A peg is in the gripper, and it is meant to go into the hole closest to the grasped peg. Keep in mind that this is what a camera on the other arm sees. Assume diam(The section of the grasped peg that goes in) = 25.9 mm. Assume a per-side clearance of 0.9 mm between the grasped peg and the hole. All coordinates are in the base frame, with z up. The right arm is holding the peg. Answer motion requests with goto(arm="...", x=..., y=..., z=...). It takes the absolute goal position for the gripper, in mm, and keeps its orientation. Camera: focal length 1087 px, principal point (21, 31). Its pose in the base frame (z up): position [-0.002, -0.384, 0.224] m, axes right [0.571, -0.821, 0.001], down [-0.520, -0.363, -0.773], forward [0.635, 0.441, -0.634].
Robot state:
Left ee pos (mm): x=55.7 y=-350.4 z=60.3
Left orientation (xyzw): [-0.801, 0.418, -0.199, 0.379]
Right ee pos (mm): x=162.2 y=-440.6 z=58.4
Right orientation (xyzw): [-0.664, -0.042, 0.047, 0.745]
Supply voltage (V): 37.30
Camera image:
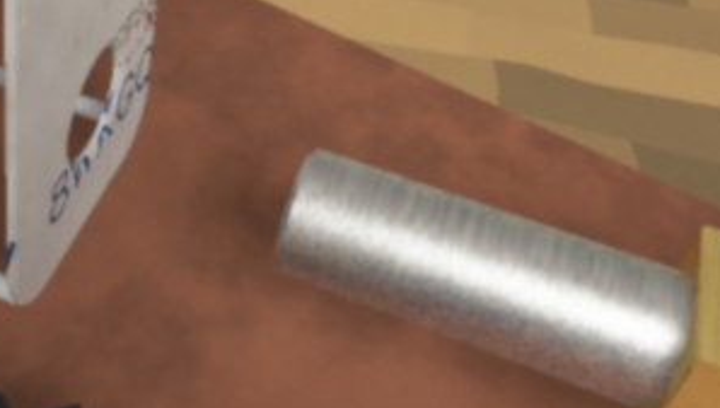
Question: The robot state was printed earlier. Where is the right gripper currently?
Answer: x=162.2 y=-440.6 z=58.4
